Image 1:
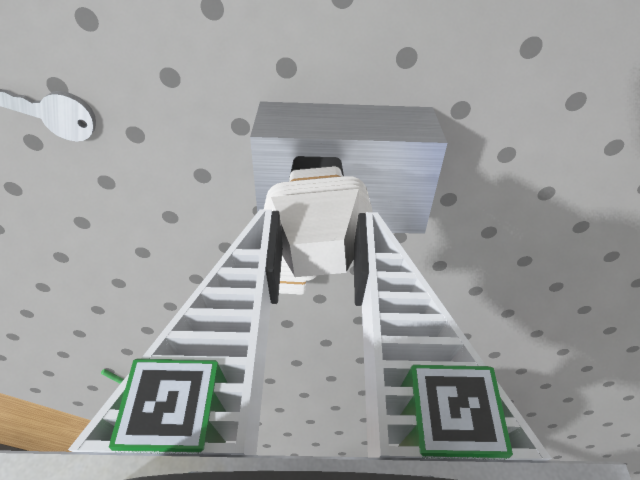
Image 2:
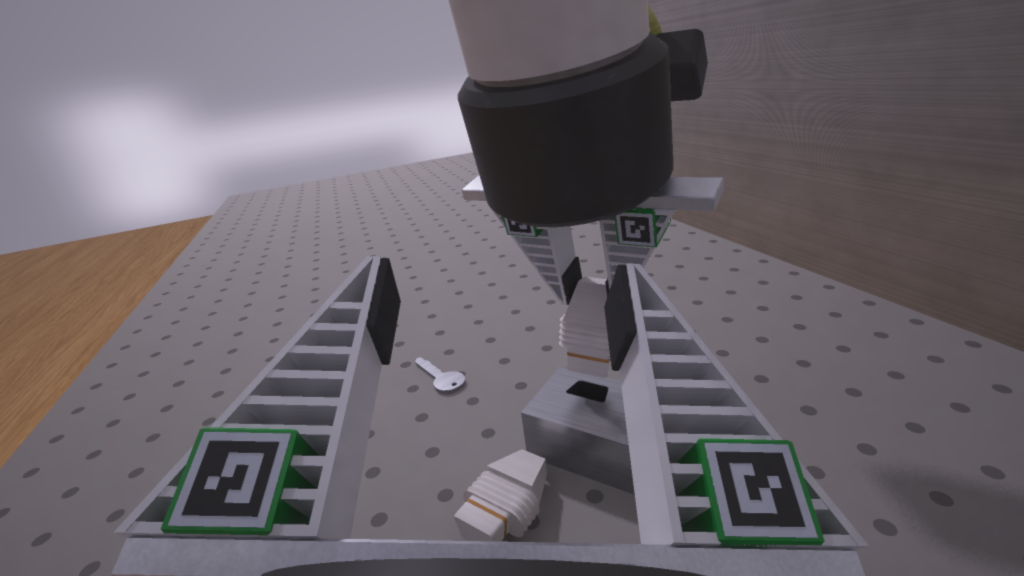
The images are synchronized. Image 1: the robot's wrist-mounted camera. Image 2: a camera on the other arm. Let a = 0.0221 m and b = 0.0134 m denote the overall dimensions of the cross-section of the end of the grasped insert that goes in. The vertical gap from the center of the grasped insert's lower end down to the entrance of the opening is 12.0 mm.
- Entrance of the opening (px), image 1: (317, 171)
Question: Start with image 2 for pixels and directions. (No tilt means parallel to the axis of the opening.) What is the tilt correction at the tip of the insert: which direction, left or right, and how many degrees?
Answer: Right, 6°
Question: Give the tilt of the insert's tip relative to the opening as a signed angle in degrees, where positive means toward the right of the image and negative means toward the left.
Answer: -6°
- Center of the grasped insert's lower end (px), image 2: (589, 369)
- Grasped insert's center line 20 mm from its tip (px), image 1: (317, 209)
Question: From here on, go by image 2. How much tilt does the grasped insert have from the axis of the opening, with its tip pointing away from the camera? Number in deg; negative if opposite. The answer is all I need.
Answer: -10
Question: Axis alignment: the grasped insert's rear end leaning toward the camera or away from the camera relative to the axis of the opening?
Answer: Away
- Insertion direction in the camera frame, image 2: [0.12, 0.90, 0.42]
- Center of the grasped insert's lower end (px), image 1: (316, 184)
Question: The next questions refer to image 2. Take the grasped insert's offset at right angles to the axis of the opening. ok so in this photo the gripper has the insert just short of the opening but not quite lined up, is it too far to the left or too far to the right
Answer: too far to the right
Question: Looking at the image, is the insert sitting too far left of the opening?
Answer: No
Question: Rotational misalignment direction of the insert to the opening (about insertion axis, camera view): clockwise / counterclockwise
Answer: counterclockwise
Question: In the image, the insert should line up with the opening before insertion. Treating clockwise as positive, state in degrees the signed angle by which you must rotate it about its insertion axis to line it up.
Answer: +7°
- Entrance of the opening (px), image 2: (589, 390)
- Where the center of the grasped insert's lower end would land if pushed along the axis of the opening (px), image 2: (590, 388)
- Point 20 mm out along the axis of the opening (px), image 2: (587, 359)
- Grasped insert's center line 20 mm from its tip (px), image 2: (591, 334)
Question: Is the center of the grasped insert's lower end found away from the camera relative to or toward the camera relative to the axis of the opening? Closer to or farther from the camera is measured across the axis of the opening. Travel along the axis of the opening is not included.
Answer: Away
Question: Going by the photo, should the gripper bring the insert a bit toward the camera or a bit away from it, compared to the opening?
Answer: A bit toward the camera, 2.1 mm.
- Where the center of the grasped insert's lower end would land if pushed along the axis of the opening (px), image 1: (317, 166)
